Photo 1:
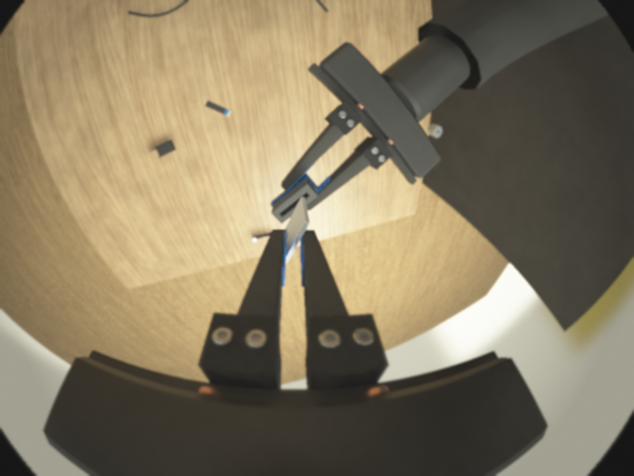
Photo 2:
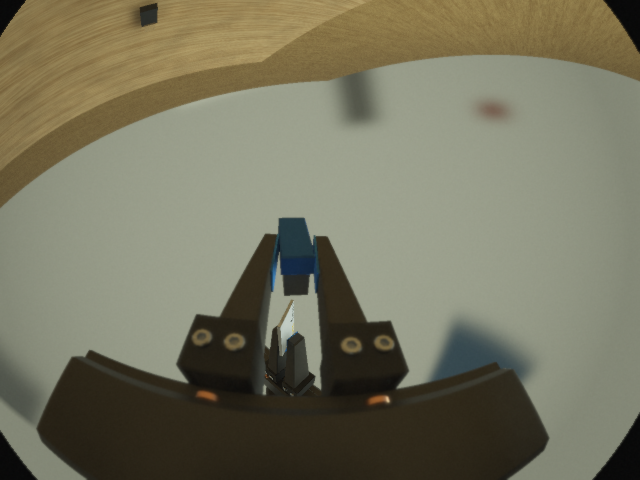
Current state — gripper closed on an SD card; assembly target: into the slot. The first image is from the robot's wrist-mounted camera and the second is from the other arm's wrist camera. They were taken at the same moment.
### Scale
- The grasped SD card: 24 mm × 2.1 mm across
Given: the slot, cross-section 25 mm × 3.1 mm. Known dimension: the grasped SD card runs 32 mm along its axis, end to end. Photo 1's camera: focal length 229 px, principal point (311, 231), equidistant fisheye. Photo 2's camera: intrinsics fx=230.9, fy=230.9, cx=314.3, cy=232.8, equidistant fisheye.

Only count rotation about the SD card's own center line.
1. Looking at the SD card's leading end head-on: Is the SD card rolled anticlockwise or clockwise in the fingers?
anticlockwise

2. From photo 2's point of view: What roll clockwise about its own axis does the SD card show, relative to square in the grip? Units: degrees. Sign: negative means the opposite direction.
-24
